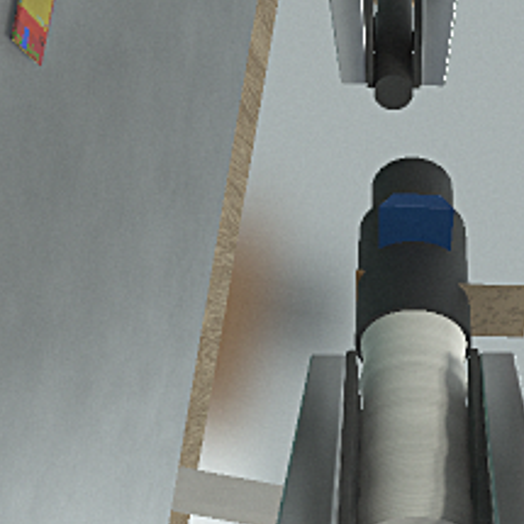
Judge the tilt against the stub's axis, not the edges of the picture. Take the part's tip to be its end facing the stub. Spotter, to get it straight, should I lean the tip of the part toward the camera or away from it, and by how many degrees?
Away from the camera, 2.3°

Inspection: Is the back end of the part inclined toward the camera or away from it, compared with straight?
The back end is inclined 2.3° away from the camera.

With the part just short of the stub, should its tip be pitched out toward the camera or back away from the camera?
Back away from the camera

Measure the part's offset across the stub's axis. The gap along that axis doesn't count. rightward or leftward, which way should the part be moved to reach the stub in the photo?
leftward

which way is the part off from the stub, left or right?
right
